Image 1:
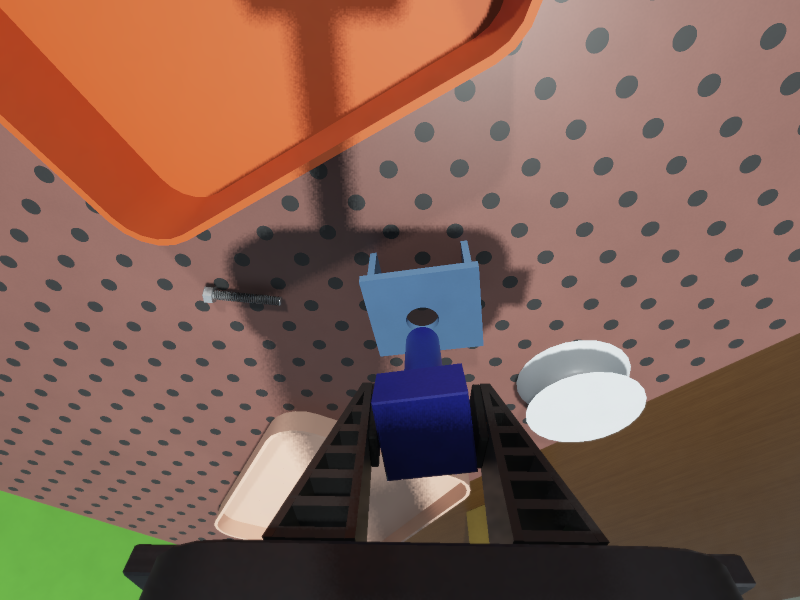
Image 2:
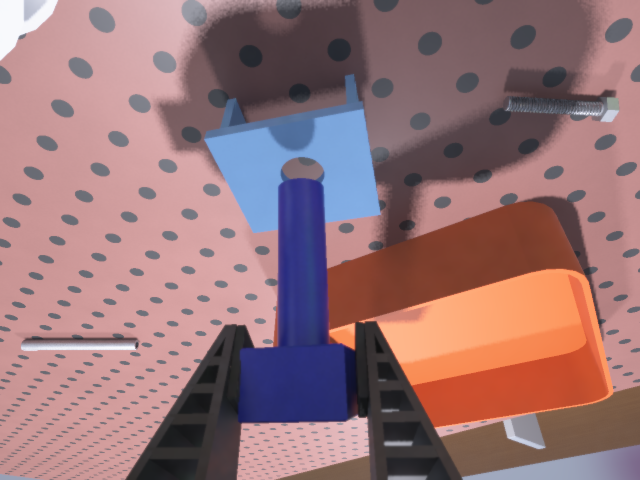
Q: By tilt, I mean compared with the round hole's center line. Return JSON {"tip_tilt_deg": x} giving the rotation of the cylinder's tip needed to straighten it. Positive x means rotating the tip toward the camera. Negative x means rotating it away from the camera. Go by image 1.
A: {"tip_tilt_deg": 21}
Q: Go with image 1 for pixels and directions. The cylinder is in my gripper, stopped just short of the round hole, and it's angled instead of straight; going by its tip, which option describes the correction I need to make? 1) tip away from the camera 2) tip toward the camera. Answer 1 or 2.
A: 2
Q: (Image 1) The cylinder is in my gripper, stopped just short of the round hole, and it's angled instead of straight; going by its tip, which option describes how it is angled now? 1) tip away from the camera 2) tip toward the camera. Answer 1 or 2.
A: 1
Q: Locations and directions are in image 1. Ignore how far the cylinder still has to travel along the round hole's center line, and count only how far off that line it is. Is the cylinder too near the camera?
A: No
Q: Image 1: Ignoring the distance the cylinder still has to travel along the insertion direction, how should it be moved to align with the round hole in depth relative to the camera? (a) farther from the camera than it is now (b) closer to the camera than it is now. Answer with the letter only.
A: b
